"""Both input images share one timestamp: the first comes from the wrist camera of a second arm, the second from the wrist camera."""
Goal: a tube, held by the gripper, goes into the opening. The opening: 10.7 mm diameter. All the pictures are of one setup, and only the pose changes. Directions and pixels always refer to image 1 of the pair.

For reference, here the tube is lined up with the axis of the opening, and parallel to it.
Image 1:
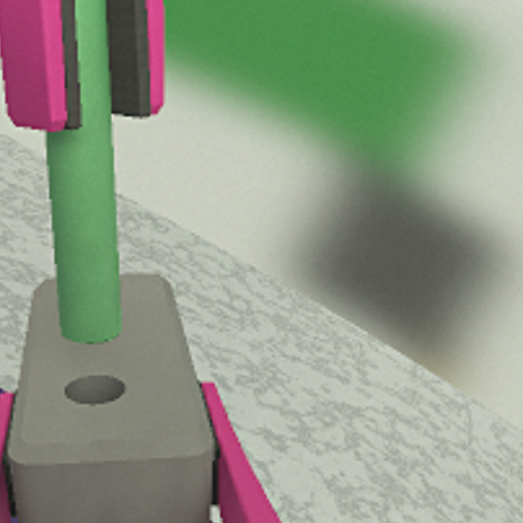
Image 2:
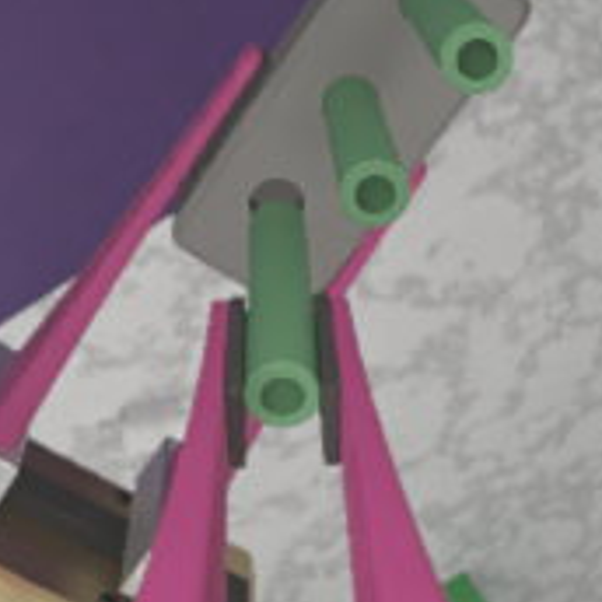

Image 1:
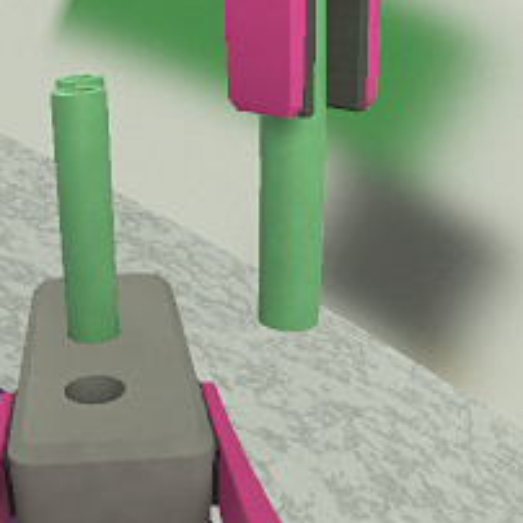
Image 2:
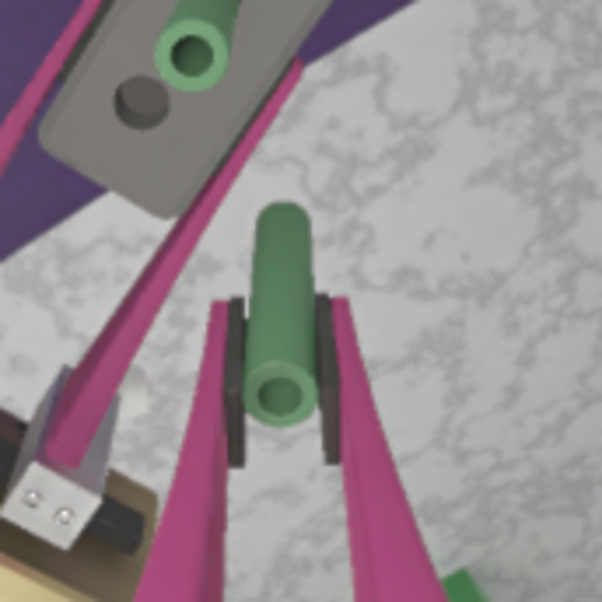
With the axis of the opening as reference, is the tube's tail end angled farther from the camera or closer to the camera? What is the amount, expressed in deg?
1° closer
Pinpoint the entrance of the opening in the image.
(95, 389)
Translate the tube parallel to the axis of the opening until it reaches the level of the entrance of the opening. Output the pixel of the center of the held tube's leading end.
(284, 384)

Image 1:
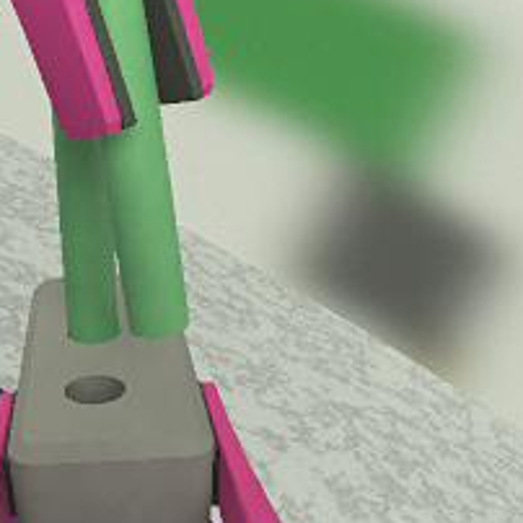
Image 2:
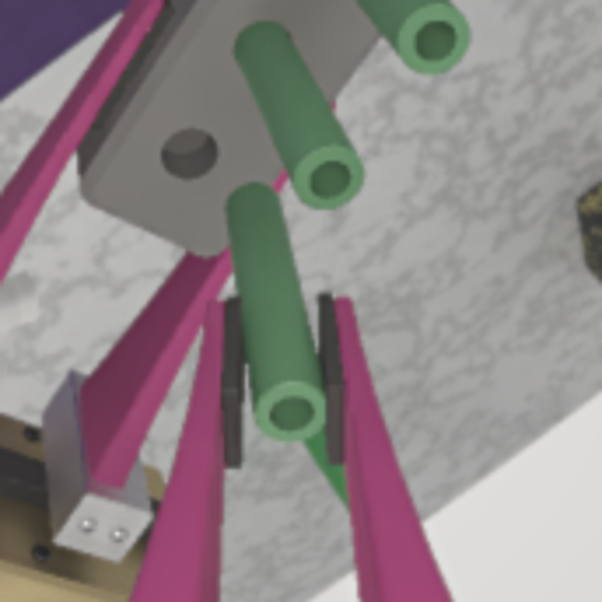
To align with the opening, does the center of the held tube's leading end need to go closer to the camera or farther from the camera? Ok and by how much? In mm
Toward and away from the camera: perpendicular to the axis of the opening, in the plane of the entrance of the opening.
1 mm closer
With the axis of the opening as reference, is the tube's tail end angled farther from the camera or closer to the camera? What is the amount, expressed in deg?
1° closer
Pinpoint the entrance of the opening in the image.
(95, 389)
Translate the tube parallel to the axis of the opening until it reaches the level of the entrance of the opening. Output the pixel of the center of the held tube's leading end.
(160, 384)

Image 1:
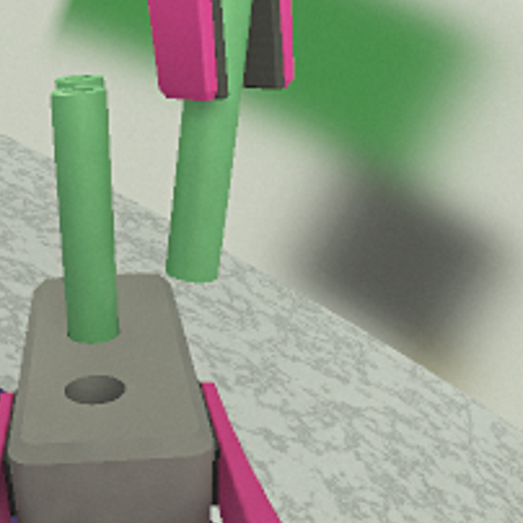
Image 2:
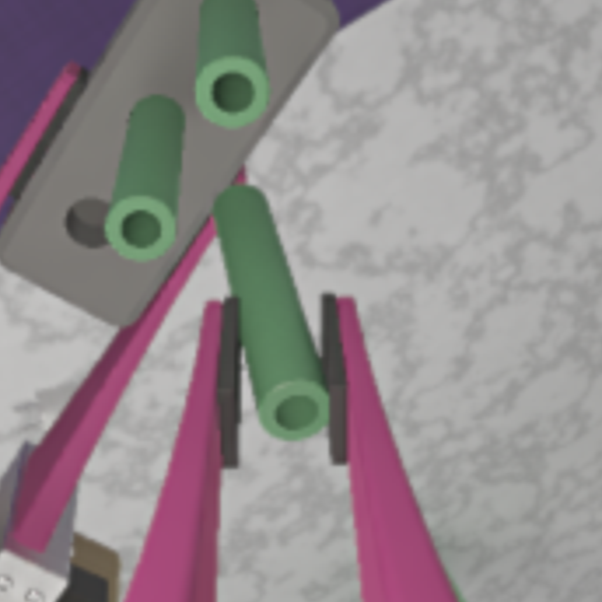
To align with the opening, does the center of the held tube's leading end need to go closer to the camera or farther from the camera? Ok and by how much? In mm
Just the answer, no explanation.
23 mm closer
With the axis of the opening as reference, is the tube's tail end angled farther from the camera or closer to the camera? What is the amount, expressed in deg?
0°
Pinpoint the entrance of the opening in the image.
(95, 389)
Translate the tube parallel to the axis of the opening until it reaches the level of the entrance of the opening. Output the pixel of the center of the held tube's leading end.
(191, 331)

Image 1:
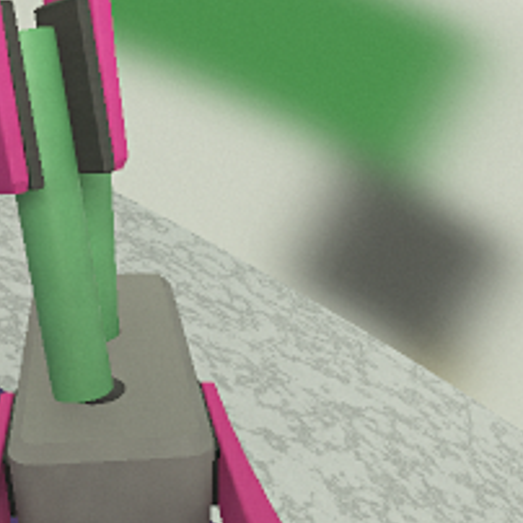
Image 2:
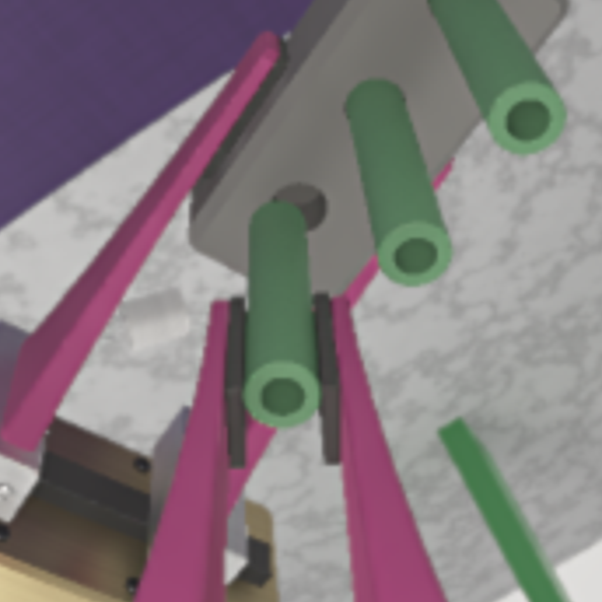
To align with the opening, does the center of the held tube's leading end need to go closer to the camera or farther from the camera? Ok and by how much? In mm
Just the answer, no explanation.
4 mm farther
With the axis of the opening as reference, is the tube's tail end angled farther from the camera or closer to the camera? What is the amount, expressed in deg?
7° farther
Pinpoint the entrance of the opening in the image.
(95, 389)
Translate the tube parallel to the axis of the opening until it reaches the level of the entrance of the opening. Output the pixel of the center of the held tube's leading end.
(83, 401)

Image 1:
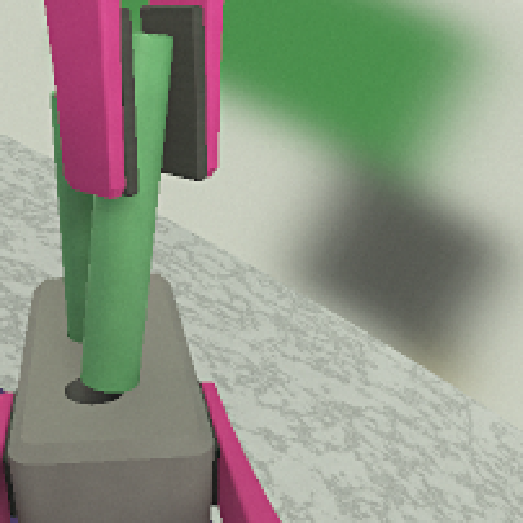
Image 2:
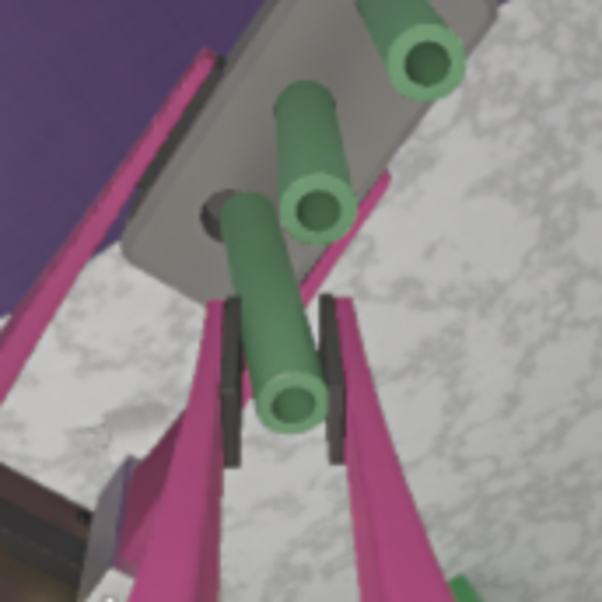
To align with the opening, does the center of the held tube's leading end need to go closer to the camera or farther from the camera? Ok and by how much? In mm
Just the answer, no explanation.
2 mm closer
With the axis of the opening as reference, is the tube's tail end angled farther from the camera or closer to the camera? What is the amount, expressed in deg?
1° farther
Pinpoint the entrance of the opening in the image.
(95, 389)
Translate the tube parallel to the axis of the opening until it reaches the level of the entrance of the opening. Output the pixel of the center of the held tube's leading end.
(110, 383)
